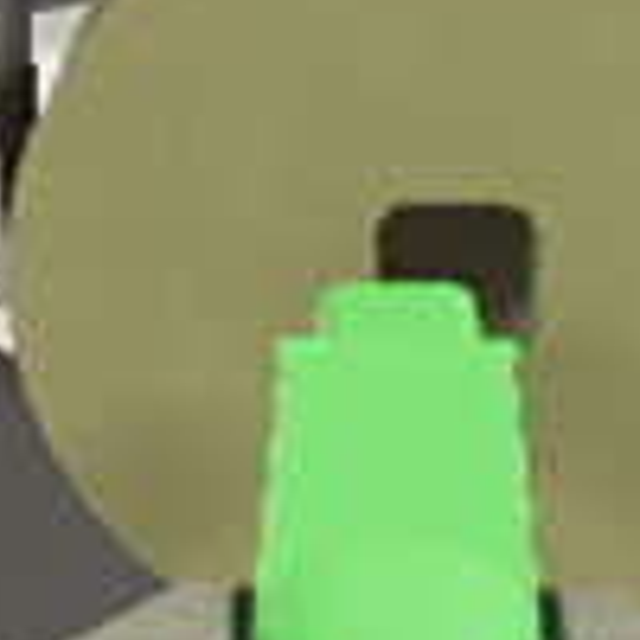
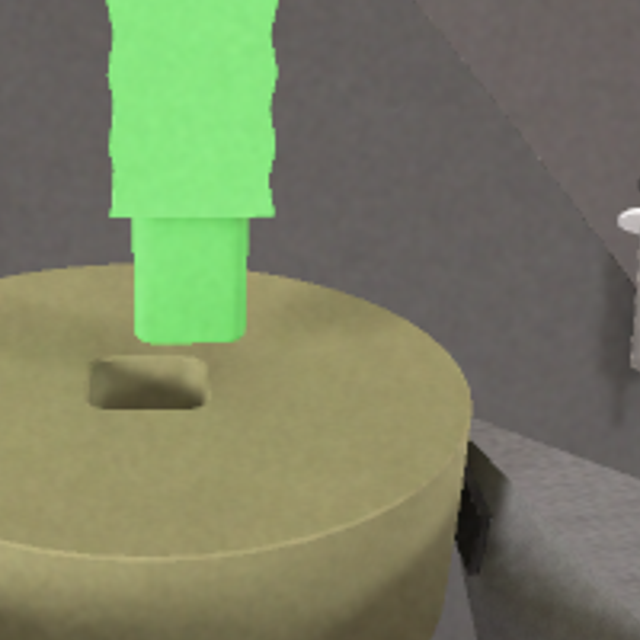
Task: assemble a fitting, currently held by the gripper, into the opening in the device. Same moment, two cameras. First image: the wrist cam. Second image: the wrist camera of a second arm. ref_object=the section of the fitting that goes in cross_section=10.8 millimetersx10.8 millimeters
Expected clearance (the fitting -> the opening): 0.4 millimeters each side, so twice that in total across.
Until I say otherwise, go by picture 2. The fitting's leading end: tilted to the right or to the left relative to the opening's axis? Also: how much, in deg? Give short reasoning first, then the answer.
Leading end at (188, 322)
20 mm back along its center line: (189, 126)
If it were straight, that would be at (191, 126)
The difference has a component of 2.1 px to the left
At about 10.57 px/mm, that's 2.1 / 10.57 = 0.2 mm
Its tail end leans asin(0.2 / 20) = 1° that way, so its leading end points to the right
So: 1° right

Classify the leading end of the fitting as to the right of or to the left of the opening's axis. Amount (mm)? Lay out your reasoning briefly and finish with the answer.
Leading end at (188, 322), opening at (147, 381)
Gap along the axis ≈ 5.1 mm
Pushed straight in, it lands at (188, 368)
Its miss has a component of 40.4 px to the right
Scale that way ≈ 9.99 px/mm
Offset = 40.4 / 9.99 = 4.0 mm
So: 4.0 mm right

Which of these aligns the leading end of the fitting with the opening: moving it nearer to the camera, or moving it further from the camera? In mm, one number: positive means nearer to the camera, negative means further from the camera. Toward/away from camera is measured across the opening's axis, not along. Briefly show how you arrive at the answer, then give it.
Picture 2: leading end at (188, 322), opening at (147, 381)
Picture 1: leading end at (396, 350), opening at (455, 281)
Let g be the gap along the axis, d the offset away from picture 2's camera, and s the offset to the right in picture 2
s ≈ 4.0 mm
In picture 2 it looks 5.9 mm out along the axis: 0.9 g + 0.44 d - 0.01 s = 5.9
In picture 1 it looks 4.7 mm out along the axis: 0.43 g + 0.9 d - 0.07 s = 4.7
Solving: g = 5.1 mm, d = 3.1 mm
So: +3.1
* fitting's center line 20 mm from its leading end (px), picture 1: (395, 498)
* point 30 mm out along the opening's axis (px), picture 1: (461, 499)
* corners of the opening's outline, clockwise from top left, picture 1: (375, 206), (538, 208), (533, 353), (374, 351)
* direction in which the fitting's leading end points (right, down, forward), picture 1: [0.00, -0.34, 0.94]
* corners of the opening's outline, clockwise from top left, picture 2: (91, 357), (202, 357), (208, 407), (86, 407)
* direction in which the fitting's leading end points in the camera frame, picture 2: [0.01, 0.97, 0.25]
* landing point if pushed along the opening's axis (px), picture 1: (396, 318)
